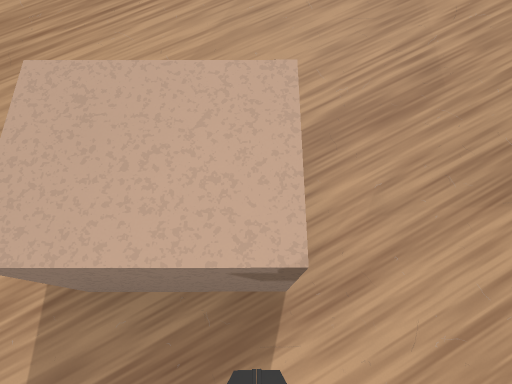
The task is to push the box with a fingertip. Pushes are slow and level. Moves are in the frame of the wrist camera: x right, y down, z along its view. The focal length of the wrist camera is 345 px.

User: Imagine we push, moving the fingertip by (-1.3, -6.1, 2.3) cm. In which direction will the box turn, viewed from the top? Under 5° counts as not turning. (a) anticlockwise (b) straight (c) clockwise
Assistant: a

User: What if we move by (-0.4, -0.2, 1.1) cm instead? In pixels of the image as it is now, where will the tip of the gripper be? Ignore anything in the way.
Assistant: (245, 353)

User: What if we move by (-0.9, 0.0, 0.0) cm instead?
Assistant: (228, 377)

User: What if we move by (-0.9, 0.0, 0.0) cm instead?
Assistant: (227, 377)

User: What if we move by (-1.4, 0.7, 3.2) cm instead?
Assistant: (222, 352)

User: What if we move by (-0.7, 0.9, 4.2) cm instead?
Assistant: (241, 346)

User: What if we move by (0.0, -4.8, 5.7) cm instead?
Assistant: (256, 214)
